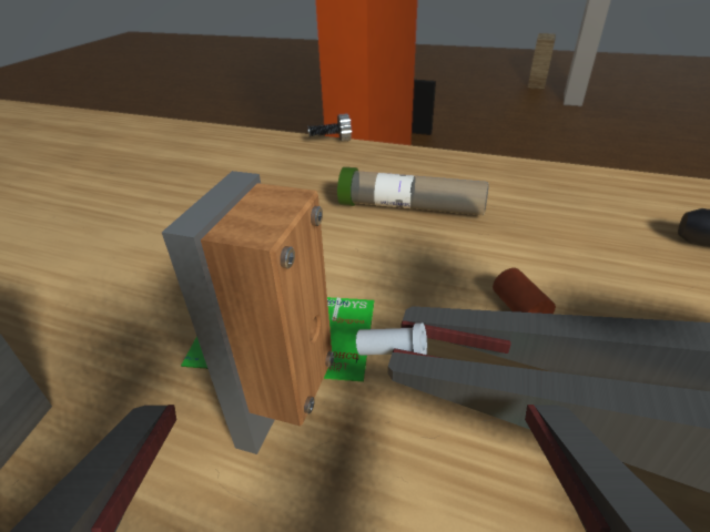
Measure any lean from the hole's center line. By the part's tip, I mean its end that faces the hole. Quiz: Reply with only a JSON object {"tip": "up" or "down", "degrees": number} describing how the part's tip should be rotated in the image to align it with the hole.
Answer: {"tip": "up", "degrees": 12}
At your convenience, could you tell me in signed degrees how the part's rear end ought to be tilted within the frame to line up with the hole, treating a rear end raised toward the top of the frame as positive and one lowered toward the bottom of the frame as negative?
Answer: -12°
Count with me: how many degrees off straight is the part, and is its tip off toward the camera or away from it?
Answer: 8 degrees, away from the camera.
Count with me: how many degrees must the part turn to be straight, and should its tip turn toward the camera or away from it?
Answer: 8 degrees, toward the camera.
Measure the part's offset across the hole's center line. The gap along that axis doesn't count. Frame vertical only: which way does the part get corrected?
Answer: Toward the top
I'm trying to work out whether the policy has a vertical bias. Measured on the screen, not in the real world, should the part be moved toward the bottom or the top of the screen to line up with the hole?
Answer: Top
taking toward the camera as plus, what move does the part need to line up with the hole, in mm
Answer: -6.5 mm
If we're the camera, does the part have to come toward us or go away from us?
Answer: away from us
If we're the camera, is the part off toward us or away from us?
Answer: toward us
